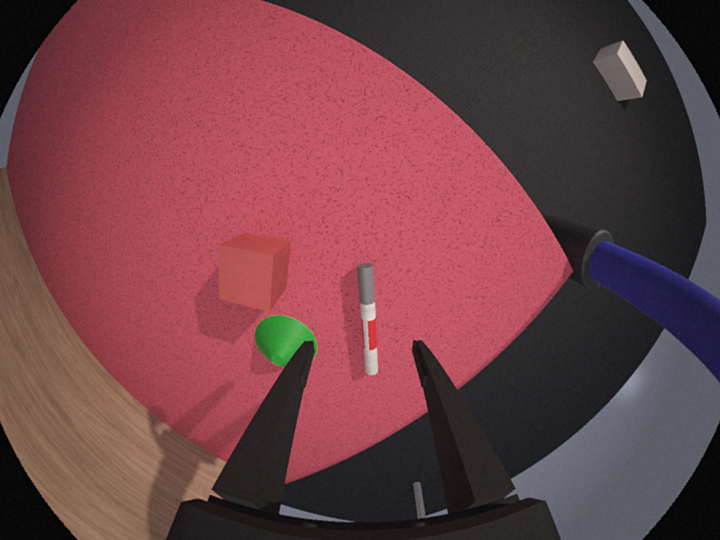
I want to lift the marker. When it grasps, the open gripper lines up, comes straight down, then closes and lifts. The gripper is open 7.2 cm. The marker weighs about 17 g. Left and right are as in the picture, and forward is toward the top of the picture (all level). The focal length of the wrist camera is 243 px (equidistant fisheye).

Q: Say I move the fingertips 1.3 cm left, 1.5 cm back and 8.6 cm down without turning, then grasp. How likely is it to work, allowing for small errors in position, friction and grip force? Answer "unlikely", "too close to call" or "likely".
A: too close to call

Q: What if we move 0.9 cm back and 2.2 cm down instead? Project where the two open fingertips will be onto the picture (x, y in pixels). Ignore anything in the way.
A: (319, 338) and (406, 337)

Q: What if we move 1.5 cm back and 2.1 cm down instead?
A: (320, 344) and (405, 344)

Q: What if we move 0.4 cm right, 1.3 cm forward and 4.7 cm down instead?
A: (327, 301) and (408, 301)

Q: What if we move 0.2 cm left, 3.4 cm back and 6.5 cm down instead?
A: (325, 333) and (395, 333)

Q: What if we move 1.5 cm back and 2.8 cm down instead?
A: (321, 340) and (404, 339)

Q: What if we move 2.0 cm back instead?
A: (316, 365) and (409, 365)

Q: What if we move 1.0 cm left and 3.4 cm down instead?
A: (309, 321) and (393, 321)

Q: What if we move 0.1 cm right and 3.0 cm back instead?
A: (319, 374) and (408, 374)
